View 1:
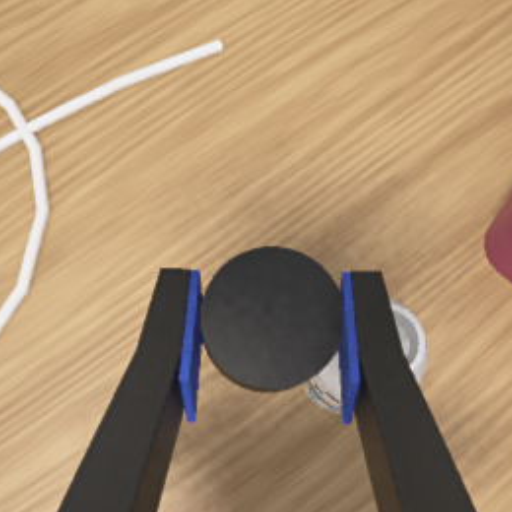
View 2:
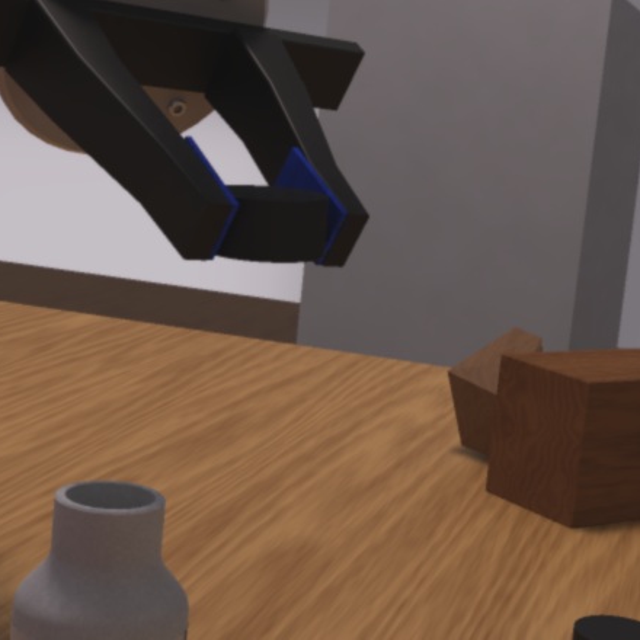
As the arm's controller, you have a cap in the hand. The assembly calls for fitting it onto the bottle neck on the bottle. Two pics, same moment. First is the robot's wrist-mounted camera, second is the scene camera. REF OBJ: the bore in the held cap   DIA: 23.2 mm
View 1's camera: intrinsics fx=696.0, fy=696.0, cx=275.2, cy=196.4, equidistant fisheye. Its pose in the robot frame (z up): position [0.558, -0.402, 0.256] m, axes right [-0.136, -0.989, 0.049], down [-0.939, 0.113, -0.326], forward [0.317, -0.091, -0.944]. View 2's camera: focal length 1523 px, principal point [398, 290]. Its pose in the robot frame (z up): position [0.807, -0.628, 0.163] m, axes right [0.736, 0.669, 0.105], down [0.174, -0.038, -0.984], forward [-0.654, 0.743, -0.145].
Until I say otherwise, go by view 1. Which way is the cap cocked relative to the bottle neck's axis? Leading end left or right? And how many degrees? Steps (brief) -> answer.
Leading end at [267, 327]
10 mm back along its center line: [272, 318]
If it were straight, that would be at [269, 319]
The difference has a component of 2.4 px right
At about 5.58 px/mm, that's 2.4 / 5.58 = 0.4 mm
Its back end leans asin(0.4 / 10) = 2° that way, so its leading end points left
Final answer: left, 2°
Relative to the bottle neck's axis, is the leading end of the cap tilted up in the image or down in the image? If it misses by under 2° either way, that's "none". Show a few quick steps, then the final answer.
Leading end at [267, 327]
10 mm back along its center line: [272, 318]
If it were straight, that would be at [269, 319]
The difference has a component of 0.2 px up in the image
At about 5.49 px/mm, that's 0.2 / 5.49 = 0.0 mm
Its back end leans asin(0.0 / 10) = 0° that way
Final answer: none
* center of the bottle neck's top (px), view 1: [386, 342]
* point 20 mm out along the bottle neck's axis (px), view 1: [403, 332]
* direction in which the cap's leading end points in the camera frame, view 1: [-0.09, 0.33, 0.94]
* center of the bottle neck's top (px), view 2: [110, 495]
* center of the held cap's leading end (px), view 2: [263, 252]
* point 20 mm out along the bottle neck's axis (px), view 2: [118, 397]
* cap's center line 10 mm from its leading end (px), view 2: [266, 205]
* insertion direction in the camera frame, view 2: [-0.10, 0.98, 0.14]
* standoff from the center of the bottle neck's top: 48.4 mm
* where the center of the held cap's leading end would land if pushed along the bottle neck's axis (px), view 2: [242, 476]
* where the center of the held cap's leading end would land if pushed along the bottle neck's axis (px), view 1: [260, 353]
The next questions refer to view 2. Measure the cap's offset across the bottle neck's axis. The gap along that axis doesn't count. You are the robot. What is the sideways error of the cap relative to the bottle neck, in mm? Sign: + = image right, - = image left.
+26.5 mm
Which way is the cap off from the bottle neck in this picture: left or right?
right
